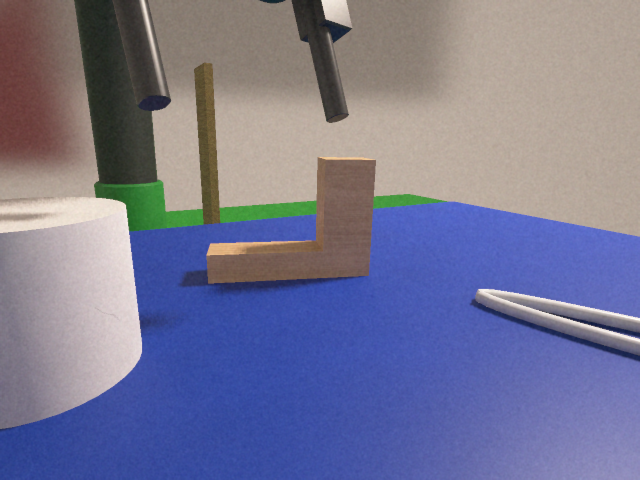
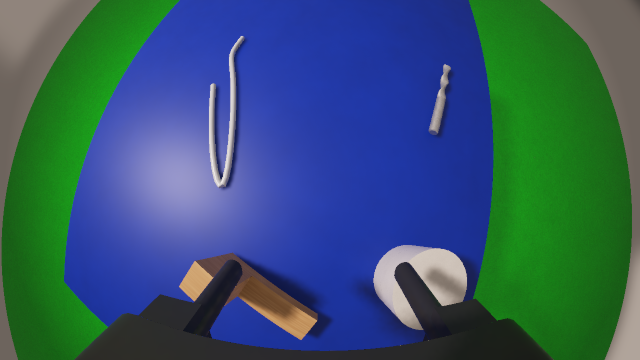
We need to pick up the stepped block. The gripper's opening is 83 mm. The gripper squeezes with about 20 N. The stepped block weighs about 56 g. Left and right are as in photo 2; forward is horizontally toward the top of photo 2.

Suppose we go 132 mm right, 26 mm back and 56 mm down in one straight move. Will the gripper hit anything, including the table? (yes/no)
yes
